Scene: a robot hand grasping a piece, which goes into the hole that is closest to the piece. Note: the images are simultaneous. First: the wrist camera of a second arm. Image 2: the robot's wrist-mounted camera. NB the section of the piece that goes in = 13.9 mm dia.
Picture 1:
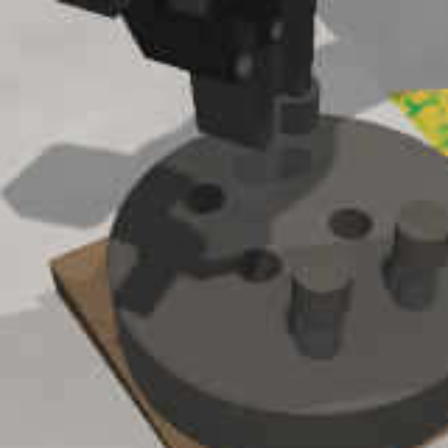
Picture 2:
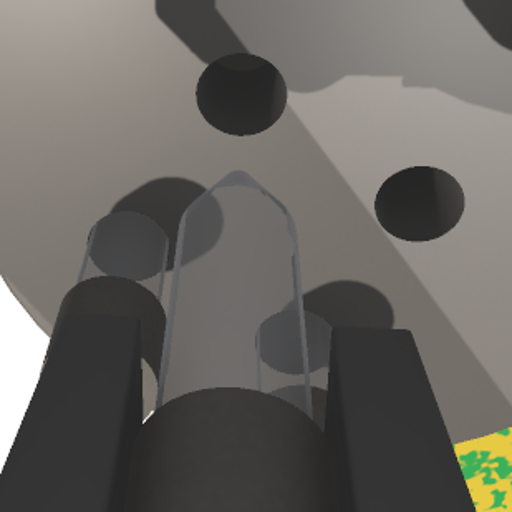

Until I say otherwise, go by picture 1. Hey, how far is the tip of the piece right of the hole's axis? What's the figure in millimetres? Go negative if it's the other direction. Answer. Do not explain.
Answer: -0.3
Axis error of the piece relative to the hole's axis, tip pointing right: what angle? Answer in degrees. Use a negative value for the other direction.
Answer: 0
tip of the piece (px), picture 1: (255, 206)
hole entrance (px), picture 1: (258, 265)
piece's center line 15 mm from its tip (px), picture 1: (254, 169)
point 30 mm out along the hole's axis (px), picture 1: (256, 198)
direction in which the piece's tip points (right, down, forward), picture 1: [-0.07, 0.66, 0.75]
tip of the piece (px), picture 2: (238, 181)
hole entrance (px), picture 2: (241, 95)
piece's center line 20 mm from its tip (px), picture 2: (236, 277)
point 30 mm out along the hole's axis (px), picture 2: (239, 197)
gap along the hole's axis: 26.6 mm
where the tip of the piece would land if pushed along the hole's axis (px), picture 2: (240, 94)
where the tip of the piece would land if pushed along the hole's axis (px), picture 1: (257, 265)
